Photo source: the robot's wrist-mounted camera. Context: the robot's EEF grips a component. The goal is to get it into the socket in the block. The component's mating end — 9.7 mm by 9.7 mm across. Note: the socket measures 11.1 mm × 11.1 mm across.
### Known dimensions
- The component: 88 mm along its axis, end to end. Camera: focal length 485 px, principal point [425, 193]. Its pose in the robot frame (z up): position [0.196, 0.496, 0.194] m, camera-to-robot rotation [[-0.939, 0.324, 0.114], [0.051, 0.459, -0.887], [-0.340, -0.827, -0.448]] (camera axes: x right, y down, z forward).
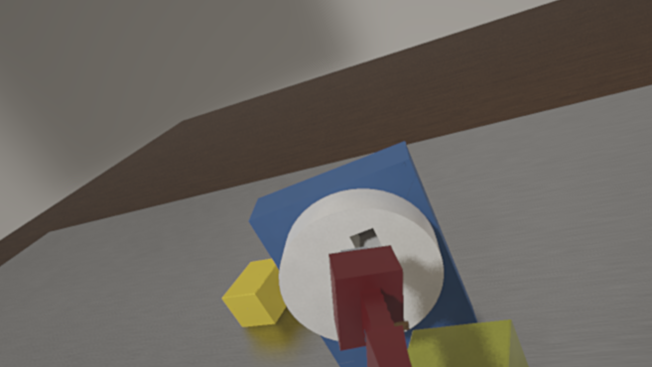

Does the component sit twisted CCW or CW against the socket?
It sits twisted 21° CW.

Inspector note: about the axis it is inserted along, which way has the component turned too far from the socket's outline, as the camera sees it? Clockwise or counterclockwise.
clockwise

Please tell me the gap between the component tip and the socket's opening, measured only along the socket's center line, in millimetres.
29.8

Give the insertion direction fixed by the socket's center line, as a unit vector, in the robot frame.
[0.08, -1.00, 0.00]

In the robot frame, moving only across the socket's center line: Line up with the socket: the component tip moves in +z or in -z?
-z

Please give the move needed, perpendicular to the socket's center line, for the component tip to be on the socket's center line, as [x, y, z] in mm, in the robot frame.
[0.0, 0.0, -12.3]

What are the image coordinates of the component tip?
[354, 258]

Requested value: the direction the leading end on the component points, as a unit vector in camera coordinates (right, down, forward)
[-0.29, -0.35, 0.89]

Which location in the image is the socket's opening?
[366, 242]

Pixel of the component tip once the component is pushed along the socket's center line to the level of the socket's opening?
[354, 219]

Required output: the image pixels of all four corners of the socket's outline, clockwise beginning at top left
[349, 236], [373, 227], [382, 247], [359, 256]

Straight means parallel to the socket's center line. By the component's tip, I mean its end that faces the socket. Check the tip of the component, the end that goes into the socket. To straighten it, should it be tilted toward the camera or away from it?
Toward the camera

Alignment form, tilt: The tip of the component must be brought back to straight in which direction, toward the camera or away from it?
The tip must be brought back 5° toward the camera.

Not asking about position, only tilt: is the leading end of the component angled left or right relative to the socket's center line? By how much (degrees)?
9° left

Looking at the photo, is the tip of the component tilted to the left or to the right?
To the left.

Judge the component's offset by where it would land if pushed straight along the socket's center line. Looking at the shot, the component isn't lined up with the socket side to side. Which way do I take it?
Right

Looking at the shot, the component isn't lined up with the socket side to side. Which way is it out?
Left

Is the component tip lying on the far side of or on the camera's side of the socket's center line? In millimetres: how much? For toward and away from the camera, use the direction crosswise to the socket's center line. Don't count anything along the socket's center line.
11.3 mm to the camera's side

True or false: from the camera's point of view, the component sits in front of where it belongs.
True

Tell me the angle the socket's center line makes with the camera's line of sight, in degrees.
31

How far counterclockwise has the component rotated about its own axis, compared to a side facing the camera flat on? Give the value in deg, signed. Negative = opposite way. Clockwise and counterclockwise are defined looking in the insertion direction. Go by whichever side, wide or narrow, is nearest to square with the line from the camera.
-13

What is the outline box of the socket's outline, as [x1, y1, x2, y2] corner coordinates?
[349, 227, 382, 256]
